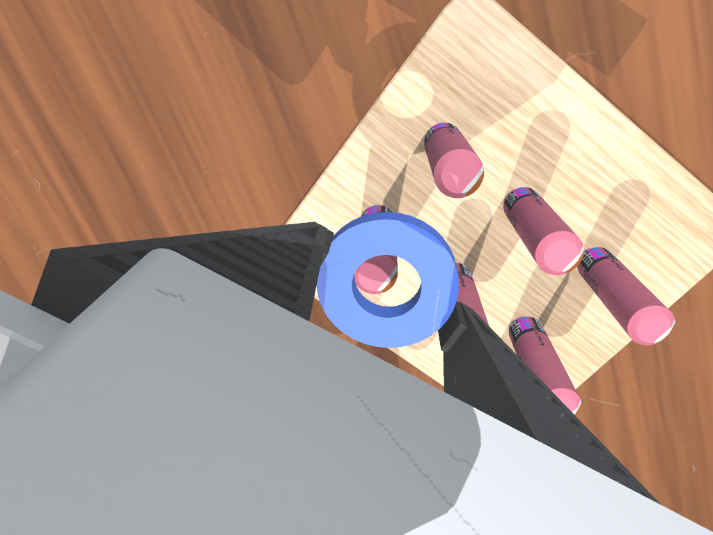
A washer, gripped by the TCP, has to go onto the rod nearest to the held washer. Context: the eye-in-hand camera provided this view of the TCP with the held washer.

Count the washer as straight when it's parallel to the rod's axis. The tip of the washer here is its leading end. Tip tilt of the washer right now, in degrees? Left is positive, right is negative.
-3°
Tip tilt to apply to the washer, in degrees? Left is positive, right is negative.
+3°
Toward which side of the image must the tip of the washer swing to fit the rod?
Left
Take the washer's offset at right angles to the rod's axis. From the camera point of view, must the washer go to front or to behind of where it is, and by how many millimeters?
To behind, 8 mm
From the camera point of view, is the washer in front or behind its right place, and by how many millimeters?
In front, 8 mm
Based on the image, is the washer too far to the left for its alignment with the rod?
No
